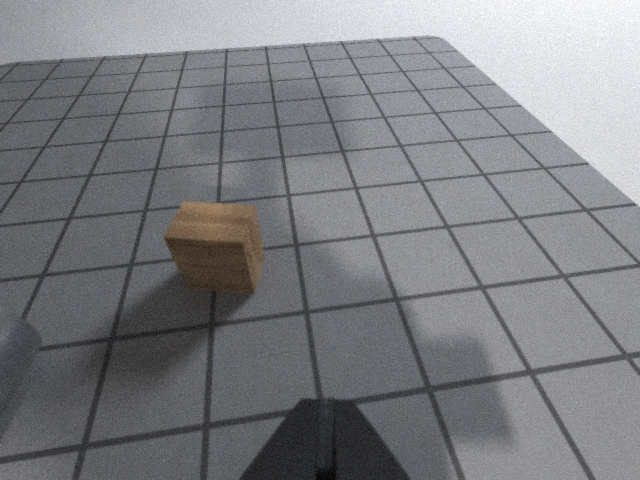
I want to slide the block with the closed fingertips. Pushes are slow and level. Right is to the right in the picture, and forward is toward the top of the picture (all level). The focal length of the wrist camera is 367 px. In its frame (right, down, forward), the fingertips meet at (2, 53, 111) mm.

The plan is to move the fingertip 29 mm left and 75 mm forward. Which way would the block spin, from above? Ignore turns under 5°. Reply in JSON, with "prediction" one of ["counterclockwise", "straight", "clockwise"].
{"prediction": "counterclockwise"}

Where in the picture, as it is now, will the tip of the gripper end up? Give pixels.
(257, 238)

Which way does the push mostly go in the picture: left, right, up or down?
up

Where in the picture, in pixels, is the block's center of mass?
(219, 248)

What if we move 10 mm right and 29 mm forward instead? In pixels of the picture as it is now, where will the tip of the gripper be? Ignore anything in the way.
(352, 331)

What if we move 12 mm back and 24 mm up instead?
(327, 435)

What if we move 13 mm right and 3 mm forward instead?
(368, 406)
